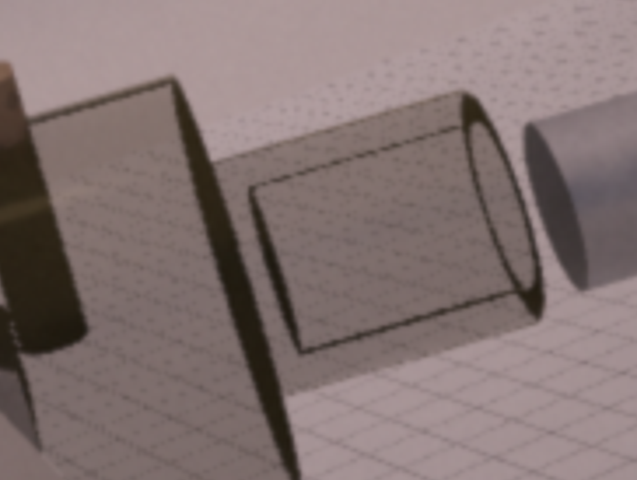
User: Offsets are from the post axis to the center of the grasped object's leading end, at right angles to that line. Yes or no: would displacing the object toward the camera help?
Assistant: Yes
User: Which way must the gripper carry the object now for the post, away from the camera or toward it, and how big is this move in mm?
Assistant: Toward the camera, 6.2 mm.
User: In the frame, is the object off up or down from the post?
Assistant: up
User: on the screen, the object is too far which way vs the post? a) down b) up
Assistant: b
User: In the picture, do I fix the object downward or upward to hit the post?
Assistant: Fix it downward in the picture.
